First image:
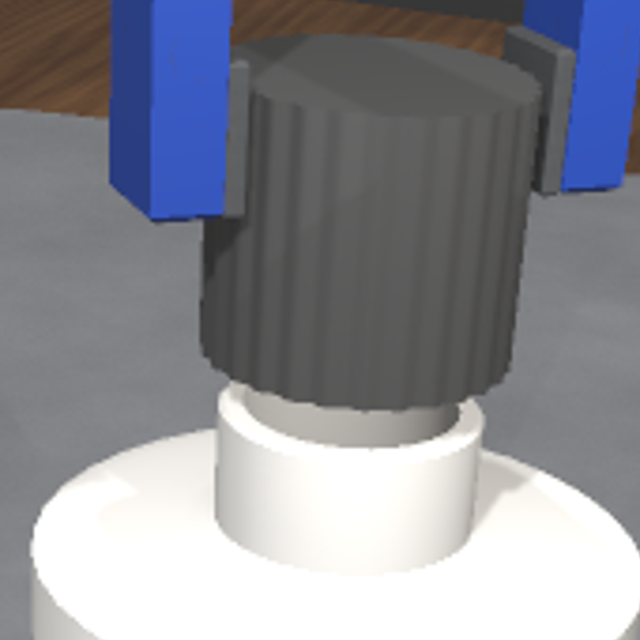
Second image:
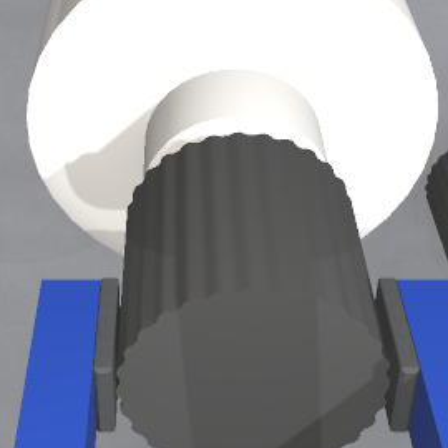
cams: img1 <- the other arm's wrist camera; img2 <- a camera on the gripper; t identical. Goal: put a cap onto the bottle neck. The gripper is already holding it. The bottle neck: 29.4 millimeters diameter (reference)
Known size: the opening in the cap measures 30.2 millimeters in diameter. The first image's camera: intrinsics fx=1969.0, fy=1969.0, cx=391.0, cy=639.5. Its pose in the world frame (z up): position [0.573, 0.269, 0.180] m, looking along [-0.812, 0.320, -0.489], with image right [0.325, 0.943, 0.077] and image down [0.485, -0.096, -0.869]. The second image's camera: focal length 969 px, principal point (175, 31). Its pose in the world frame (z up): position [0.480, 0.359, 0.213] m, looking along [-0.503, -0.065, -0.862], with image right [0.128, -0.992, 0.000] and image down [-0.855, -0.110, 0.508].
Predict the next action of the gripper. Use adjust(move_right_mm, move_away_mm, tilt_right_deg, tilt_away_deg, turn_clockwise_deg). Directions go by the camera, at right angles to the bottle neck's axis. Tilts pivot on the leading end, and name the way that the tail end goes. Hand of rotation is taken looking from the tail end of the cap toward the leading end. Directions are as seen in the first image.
adjust(0.0, -0.1, 0, 0, 0)
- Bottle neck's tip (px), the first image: (351, 404)
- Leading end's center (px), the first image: (355, 350)
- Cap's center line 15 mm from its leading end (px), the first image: (365, 216)
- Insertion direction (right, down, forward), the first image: [-0.08, 0.87, 0.49]
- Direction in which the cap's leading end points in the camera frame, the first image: [-0.08, 0.87, 0.49]
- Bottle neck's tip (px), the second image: (237, 195)
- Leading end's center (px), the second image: (239, 223)
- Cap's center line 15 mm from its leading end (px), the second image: (245, 298)
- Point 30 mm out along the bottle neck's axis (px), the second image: (250, 348)
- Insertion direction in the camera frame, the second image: [0.00, -0.51, 0.86]
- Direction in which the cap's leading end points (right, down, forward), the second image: [0.00, -0.51, 0.86]
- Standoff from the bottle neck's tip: 0.63 cm
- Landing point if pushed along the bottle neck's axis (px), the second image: (237, 196)
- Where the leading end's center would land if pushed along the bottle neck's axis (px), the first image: (351, 403)
